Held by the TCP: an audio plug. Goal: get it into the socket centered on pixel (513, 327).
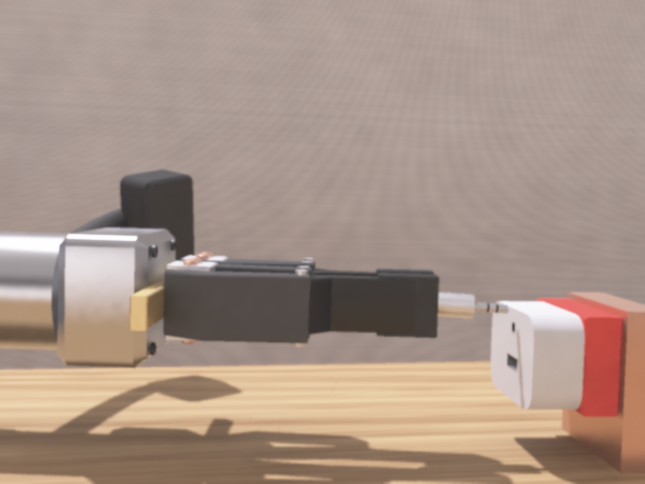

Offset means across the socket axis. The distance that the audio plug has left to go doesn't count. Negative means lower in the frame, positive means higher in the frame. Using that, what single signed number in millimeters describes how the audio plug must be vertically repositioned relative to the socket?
-7.0 mm
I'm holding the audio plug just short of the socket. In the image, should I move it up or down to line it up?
down
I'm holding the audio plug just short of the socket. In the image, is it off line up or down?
up
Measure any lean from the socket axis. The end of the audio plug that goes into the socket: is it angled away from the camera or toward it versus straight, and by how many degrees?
Toward the camera, 7°
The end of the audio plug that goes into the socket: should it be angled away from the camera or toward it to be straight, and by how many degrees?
Away from the camera, 7°
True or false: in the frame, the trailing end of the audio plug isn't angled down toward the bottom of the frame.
True
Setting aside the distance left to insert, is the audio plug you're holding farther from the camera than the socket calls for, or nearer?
Nearer
